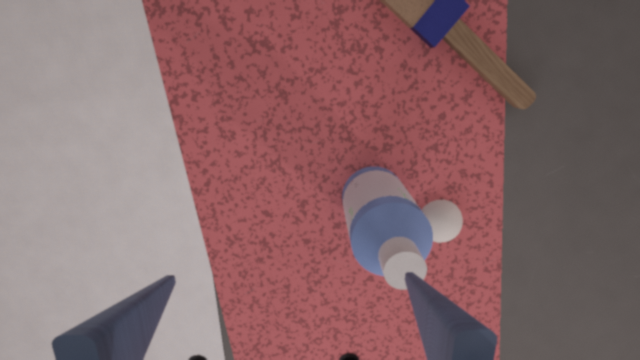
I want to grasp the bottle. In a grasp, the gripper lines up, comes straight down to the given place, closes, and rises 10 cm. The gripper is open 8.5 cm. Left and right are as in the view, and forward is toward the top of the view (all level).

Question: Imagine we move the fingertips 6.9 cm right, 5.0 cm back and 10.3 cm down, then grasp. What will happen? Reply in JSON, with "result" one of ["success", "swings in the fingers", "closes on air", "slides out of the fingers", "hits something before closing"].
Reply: {"result": "success"}
